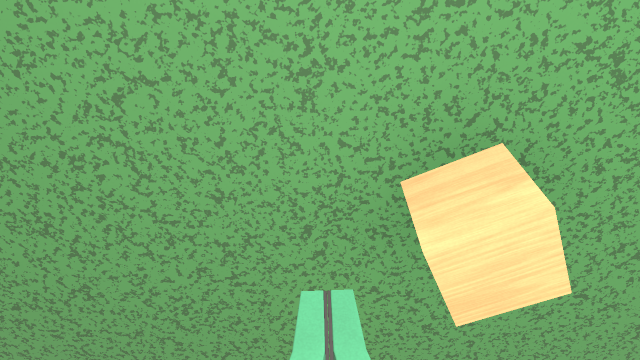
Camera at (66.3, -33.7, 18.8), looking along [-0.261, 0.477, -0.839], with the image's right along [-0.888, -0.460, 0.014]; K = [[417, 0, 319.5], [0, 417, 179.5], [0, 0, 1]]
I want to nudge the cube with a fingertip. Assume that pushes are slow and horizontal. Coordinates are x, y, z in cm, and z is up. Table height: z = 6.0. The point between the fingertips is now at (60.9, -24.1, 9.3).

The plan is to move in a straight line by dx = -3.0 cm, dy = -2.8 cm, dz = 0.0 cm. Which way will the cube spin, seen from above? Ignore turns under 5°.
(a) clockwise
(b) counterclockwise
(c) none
c

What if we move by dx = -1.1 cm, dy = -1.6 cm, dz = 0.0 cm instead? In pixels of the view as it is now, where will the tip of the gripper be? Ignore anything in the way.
(382, 280)

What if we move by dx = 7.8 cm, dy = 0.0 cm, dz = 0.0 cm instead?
(85, 217)

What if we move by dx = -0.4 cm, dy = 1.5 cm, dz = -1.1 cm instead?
(317, 304)

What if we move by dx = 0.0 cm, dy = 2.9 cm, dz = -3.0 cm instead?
(293, 287)

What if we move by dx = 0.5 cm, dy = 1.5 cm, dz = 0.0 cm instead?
(295, 322)
